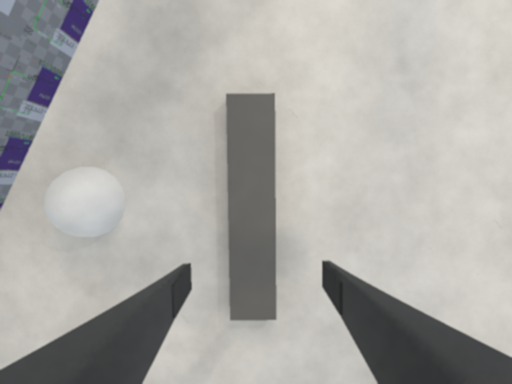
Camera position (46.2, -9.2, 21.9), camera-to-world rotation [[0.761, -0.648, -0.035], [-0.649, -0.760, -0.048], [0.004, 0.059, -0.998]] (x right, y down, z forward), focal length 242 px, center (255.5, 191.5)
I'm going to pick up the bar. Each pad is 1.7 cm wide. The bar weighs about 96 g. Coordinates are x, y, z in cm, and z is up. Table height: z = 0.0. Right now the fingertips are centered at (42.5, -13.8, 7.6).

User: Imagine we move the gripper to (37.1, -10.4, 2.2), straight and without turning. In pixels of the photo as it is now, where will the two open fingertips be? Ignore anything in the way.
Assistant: (132, 261) and (227, 259)

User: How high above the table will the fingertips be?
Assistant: 2.2 cm

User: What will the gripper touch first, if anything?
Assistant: Nothing

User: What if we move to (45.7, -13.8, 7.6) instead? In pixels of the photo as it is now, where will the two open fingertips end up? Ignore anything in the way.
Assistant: (231, 242) and (362, 239)

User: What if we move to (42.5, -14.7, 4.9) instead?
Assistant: (210, 271) and (320, 269)
